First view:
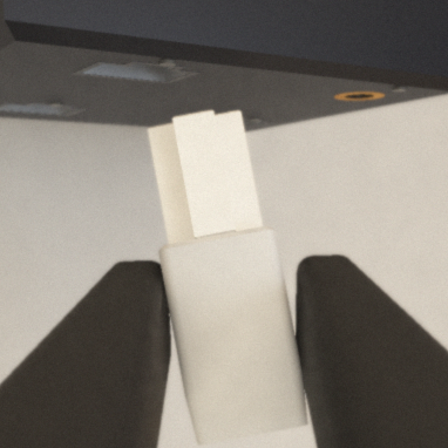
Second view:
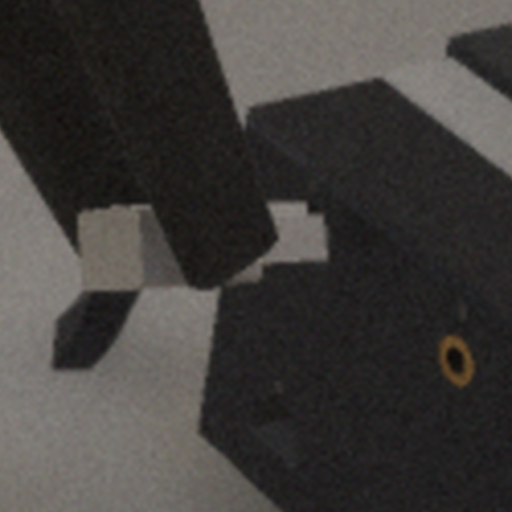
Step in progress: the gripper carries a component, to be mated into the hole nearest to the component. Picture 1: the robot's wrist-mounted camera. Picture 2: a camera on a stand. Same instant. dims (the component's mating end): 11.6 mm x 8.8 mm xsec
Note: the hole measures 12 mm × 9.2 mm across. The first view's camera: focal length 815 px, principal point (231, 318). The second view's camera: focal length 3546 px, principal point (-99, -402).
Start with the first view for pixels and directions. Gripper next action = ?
Tilt the component's tail end 9 degrees to the left and 10 degrees further from the camera, pivoting on its tip. Roll it 32 degrees clockwise, as seen from its tail end. Shift the component 7.4 mm to the left and 0.8 mm further from the camera. Then guide it straight in.
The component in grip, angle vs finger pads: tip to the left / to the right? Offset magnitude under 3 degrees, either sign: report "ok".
left
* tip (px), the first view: (195, 125)
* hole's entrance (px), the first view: (135, 73)
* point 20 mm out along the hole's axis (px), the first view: (139, 232)
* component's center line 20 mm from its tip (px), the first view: (224, 280)
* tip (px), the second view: (299, 239)
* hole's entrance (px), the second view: (306, 234)
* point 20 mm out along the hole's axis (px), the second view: (201, 260)
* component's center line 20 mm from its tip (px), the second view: (204, 243)
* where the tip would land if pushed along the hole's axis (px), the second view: (333, 230)
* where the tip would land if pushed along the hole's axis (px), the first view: (194, 72)
